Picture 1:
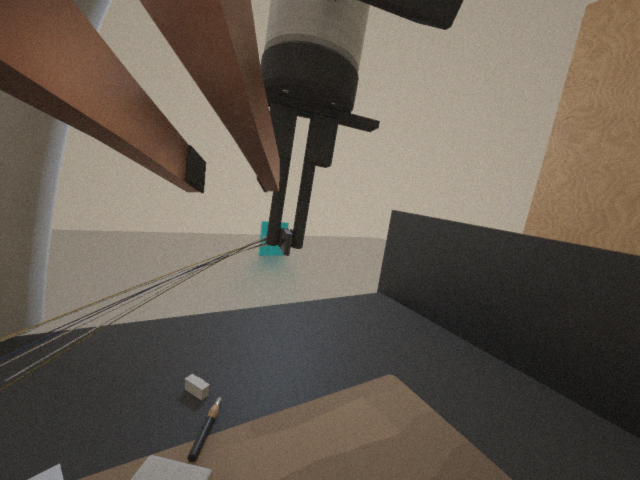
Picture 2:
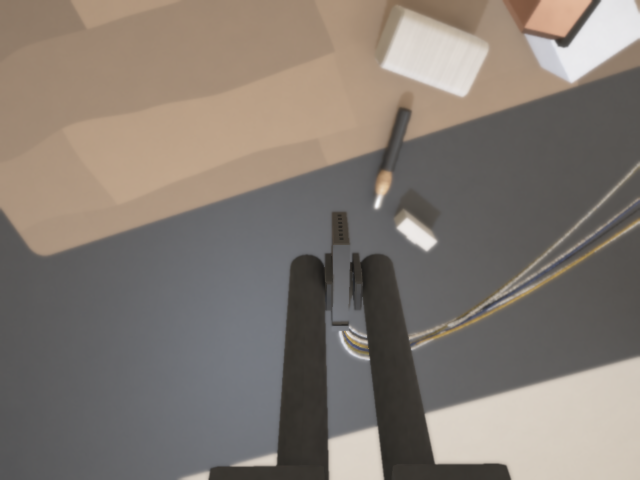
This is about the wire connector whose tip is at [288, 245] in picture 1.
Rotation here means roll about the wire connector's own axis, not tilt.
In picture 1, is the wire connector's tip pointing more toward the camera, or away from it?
Toward
